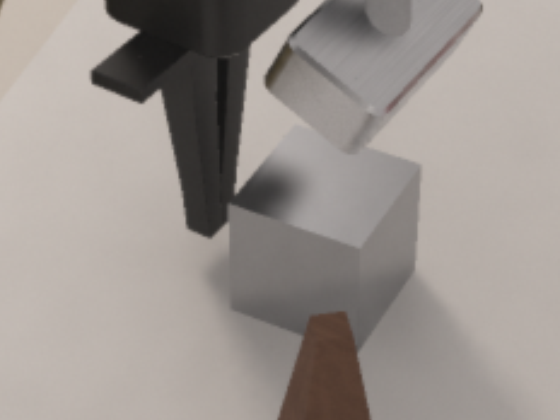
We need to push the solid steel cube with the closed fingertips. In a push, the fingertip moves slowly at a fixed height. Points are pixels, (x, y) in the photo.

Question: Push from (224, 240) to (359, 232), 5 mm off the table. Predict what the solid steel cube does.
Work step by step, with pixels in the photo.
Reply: In the photo, it goes mostly right.
The center of mass is at (325, 237). Projected to the push's height, it's at (324, 279).
The push's line passes above the center of mass.
Pushing right, above the center of mass, turns it clockwise.
Answer: It slides, and turns clockwise by about 40° (seen from above).
